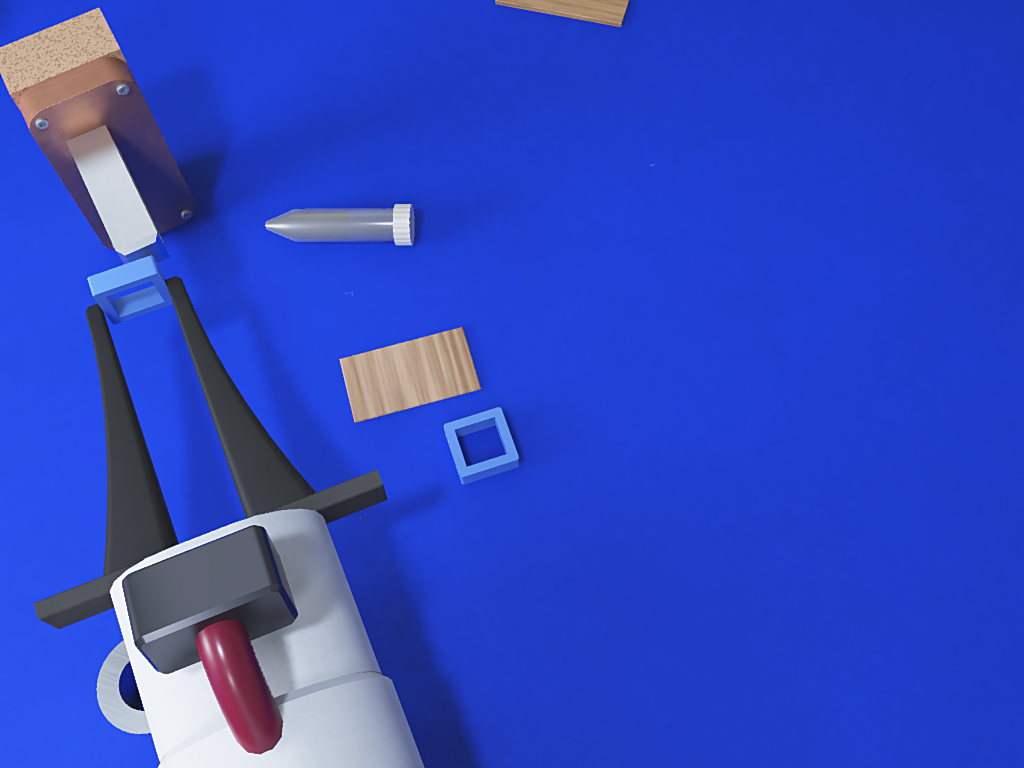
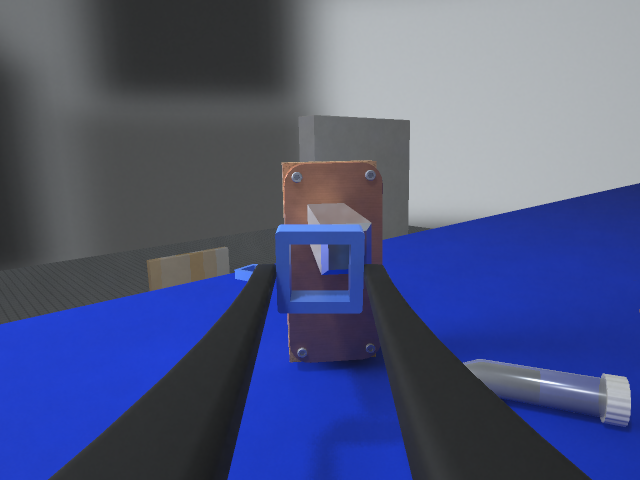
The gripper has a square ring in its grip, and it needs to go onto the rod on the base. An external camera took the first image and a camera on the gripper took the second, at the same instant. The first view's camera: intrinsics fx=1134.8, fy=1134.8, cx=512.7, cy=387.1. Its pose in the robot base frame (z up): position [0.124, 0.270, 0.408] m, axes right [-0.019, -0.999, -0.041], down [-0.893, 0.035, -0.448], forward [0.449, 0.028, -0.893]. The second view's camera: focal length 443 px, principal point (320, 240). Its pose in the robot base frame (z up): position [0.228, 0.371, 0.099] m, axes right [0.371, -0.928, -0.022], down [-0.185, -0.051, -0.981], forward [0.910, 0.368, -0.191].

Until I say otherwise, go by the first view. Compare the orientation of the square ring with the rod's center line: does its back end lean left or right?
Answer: left

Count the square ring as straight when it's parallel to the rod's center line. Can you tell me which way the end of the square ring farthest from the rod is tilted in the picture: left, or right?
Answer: Left

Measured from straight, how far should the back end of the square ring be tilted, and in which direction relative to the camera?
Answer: 6.0°, toward the camera

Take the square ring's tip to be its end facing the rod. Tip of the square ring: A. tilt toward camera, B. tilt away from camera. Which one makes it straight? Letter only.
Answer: B

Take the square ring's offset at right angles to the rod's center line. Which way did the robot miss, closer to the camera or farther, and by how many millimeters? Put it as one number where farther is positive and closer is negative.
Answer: +3 mm

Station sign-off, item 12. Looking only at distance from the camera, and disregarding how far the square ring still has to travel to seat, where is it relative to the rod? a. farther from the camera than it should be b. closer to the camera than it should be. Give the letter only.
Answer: a

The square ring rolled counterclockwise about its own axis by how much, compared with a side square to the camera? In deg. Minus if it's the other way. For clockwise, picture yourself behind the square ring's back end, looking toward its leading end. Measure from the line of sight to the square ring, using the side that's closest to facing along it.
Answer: 7.5
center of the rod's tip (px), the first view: (145, 257)
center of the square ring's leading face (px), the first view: (129, 281)
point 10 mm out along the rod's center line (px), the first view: (155, 278)
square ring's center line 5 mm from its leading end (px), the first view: (133, 292)
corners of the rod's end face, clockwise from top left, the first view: (125, 255), (155, 241), (165, 259), (136, 273)
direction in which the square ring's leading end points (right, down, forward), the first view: [-0.39, -0.86, 0.34]
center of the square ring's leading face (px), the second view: (319, 264)
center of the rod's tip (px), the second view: (347, 250)
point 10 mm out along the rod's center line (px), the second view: (353, 258)
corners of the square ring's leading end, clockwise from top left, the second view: (277, 224), (362, 224), (360, 301), (279, 301)
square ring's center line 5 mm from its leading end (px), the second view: (319, 270)
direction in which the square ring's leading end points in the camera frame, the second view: [0.00, -0.29, 0.96]
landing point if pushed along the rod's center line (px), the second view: (318, 260)
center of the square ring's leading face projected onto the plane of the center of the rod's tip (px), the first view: (125, 271)

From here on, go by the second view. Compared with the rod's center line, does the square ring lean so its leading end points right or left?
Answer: right

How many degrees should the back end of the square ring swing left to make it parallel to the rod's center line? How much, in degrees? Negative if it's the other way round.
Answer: -5.6
